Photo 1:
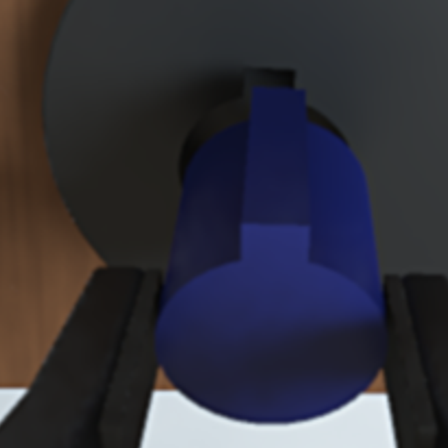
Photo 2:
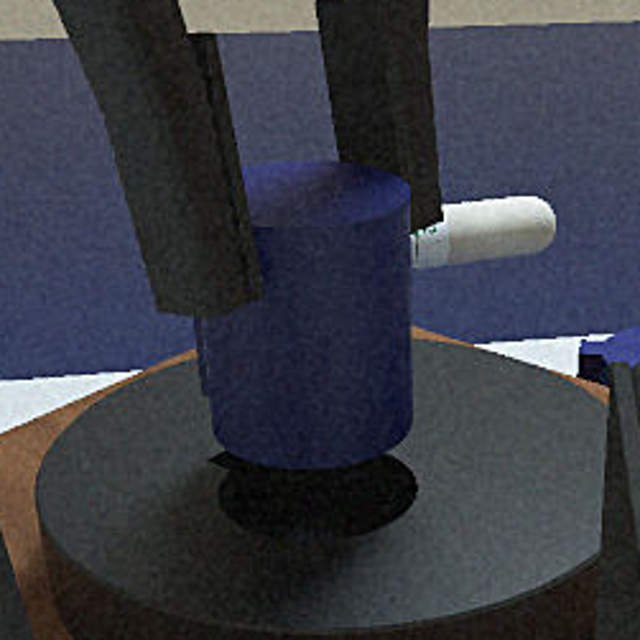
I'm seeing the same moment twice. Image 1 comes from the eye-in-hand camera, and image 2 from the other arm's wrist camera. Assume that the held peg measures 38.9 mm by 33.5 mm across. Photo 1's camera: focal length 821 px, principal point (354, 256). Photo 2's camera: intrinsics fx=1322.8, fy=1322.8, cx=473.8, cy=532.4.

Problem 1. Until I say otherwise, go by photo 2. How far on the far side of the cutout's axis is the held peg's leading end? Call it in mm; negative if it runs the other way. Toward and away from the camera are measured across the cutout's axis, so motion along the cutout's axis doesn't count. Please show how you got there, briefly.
Photo 2: leading end at (313, 420), cutout at (318, 488)
Photo 1: leading end at (276, 198), cutout at (267, 174)
Let g be the gap along the axis, d the offset away from photo 2's camera, and s the offset to the right in photo 2
s ≈ -0.2 mm
In photo 2 it looks 11.4 mm out along the axis: 0.87 g + 0.5 d = 11.4
In photo 1 it looks 4.3 mm out along the axis: 0.53 g - 0.59 d + 0.61 s = 4.3
Solving: g = 11.5 mm, d = 2.8 mm
So: 2.8
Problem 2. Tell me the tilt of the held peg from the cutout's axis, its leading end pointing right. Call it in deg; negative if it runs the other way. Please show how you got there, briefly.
Leading end at (313, 420)
30 mm back along its center line: (304, 249)
If it were straight, that would be at (304, 249)
The difference has a component of 0.0 px left
At about 6.43 px/mm, that's 0.0 / 6.43 = 0.0 mm
Its back end leans asin(0.0 / 30) = 0° that way
So: 0
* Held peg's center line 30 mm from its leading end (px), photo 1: (273, 307)
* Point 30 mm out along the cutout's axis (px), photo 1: (262, 270)
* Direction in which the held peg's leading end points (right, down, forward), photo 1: [-0.06, -0.61, 0.79]
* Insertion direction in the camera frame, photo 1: [-0.06, -0.61, 0.79]
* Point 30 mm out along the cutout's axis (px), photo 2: (309, 325)
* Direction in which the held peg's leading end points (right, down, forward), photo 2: [-0.01, 0.85, 0.53]
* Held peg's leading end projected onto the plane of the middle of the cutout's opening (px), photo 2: (316, 480)
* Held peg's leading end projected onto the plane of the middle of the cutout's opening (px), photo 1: (277, 165)
